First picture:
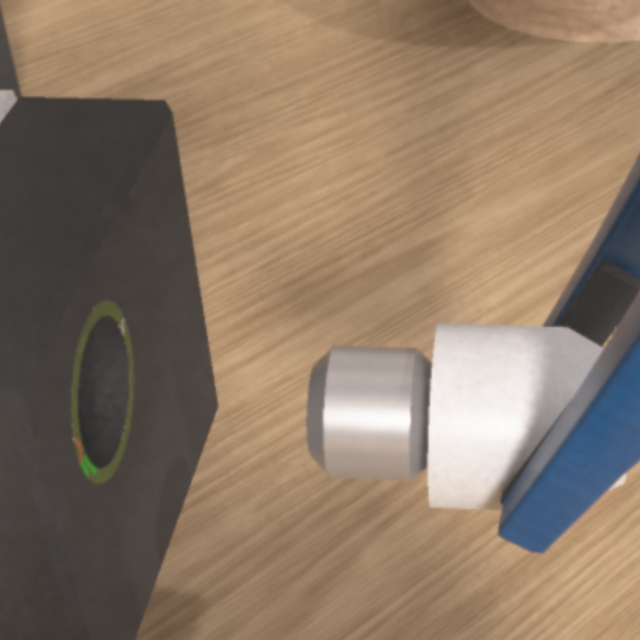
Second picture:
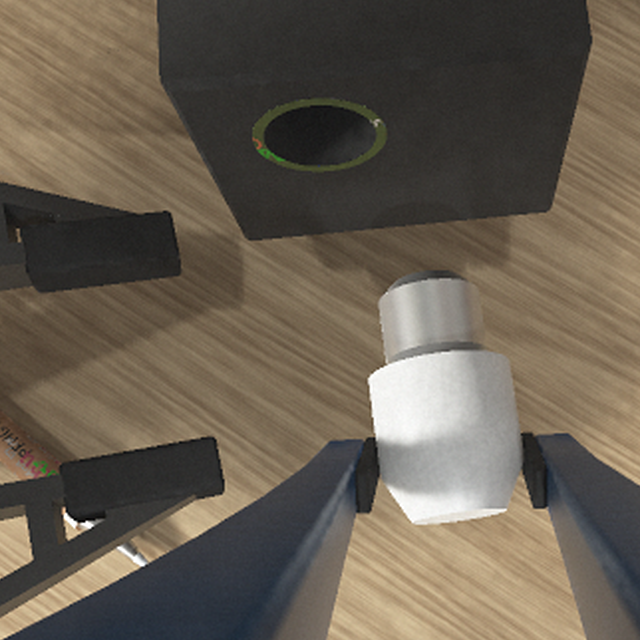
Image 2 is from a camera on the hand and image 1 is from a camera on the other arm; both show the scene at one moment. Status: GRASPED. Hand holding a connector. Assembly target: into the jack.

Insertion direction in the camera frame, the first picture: [-0.99, -0.05, 0.13]
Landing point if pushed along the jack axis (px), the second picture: (414, 170)
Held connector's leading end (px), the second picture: (426, 283)
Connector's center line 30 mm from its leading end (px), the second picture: (454, 478)
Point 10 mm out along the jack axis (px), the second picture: (325, 201)
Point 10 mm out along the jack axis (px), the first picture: (198, 397)
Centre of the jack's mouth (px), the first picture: (104, 392)
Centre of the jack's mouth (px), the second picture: (320, 137)
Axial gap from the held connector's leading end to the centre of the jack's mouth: 18.9 mm
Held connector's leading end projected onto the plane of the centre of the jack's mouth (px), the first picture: (154, 401)
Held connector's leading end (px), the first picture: (313, 410)
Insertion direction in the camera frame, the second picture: [-0.11, -0.97, 0.21]
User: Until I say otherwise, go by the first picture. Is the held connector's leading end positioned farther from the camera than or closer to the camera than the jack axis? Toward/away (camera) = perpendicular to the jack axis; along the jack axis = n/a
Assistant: Farther
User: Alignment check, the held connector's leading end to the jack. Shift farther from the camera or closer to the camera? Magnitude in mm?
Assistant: Closer, 17.5 mm
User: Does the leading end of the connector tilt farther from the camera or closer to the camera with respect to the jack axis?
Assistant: Closer
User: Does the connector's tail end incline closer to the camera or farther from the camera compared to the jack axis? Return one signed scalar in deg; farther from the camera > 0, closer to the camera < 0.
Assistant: +2
